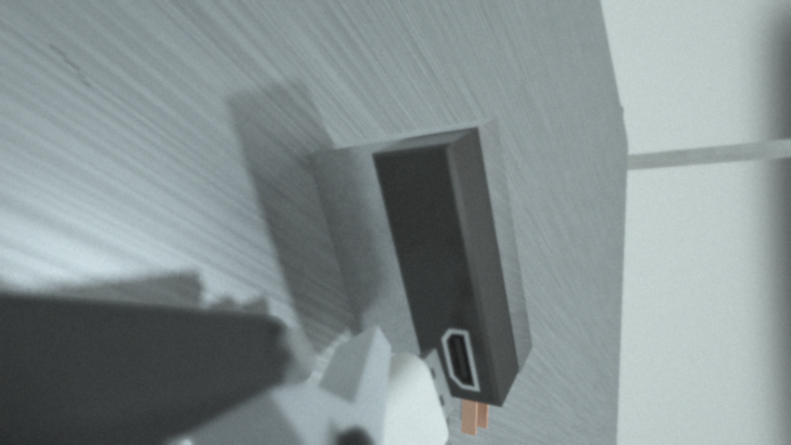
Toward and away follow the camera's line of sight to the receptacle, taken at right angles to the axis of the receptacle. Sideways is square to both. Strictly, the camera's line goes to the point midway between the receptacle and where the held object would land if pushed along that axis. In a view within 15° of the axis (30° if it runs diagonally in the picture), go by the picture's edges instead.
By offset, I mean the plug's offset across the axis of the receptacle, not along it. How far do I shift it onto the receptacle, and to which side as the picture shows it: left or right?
1.9 mm to the right
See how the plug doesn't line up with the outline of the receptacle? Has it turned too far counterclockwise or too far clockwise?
counterclockwise
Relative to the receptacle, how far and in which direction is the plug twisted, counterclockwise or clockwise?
It's twisted 12° counterclockwise.
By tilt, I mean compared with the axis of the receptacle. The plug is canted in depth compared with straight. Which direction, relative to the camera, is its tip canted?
Away from the camera
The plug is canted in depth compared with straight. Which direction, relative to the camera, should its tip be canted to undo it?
Toward the camera
